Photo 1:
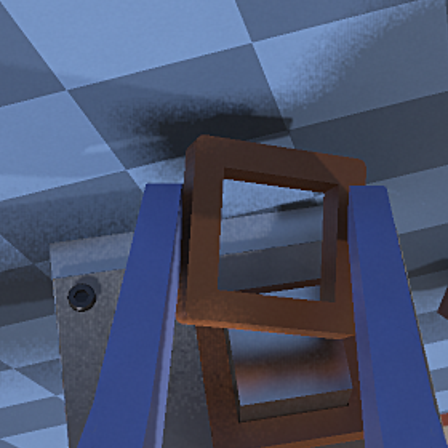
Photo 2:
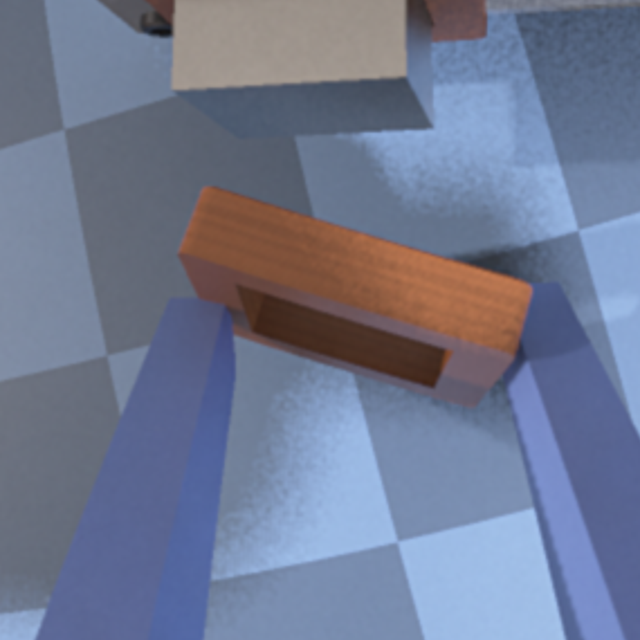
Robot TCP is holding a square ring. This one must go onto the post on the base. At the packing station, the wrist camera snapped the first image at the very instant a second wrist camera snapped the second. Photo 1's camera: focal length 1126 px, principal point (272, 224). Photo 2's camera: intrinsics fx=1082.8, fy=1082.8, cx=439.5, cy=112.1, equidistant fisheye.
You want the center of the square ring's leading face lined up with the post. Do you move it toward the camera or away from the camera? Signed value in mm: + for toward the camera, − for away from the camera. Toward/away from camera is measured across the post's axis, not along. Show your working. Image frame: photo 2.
Photo 2: leading end at (362, 279), post at (312, 111)
Photo 1: leading end at (266, 243), post at (287, 343)
Let g be the gap along the axis, d the offset away from photo 2's camera, and s the offset to the right in photo 2
s ≈ 4.8 mm
In photo 2 it looks 17.5 mm out along the axis: 0.97 g + 0.23 d - 0.01 s = 17.5
In photo 1 it looks 17.0 mm out along the axis: 0.32 g + 0.94 d - 0.11 s = 17.0
Solving: g = 14.9 mm, d = 13.6 mm
So: 13.6
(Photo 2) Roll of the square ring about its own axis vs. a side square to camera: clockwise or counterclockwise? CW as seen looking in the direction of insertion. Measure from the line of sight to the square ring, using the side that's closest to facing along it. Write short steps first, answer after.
Across its leading end, its midline runs from (218, 234) to (509, 323)
Square to the camera, that would run from (218, 231) to (507, 325)
So it's rolled about 3° counterclockwise
So: counterclockwise
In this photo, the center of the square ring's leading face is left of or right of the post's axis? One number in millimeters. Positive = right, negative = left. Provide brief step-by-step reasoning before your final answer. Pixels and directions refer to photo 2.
Leading end at (362, 279), post at (312, 111)
Gap along the axis ≈ 14.8 mm
Pushed straight on, it lands at (360, 140)
Its miss has a component of 47.6 px right
Scale that way ≈ 9.96 px/mm
Offset = 47.6 / 9.96 = 4.8 mm
So: 4.8
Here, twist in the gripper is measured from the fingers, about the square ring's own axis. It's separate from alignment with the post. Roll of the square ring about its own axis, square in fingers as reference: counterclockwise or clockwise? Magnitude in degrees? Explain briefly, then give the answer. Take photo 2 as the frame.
Across its leading end, its midline runs from (218, 234) to (509, 323)
Square in the fingers, that would run from (219, 235) to (510, 321)
So it's rolled about 2° clockwise
So: clockwise, 2 degrees
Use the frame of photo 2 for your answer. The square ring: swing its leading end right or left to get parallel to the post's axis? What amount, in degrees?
left, 18 degrees
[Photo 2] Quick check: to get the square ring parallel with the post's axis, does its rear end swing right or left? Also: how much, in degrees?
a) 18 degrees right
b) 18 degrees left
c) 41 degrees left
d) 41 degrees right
a
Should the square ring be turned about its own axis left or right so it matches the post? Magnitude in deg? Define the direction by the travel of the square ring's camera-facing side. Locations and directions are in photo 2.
left, 10 degrees
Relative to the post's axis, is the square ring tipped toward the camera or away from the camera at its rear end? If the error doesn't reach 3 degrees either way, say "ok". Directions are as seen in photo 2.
toward
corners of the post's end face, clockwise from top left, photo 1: (223, 299), (331, 283), (352, 388), (240, 405)
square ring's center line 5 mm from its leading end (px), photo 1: (275, 237)
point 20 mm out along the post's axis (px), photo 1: (292, 305)
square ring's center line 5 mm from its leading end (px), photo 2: (348, 323)
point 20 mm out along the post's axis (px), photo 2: (314, 324)
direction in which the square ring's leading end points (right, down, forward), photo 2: [0.27, -0.87, 0.42]
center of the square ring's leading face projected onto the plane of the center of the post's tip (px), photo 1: (263, 274)
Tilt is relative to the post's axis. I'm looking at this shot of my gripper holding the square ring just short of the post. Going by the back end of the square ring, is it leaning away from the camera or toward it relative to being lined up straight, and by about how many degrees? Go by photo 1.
Toward the camera, 9°
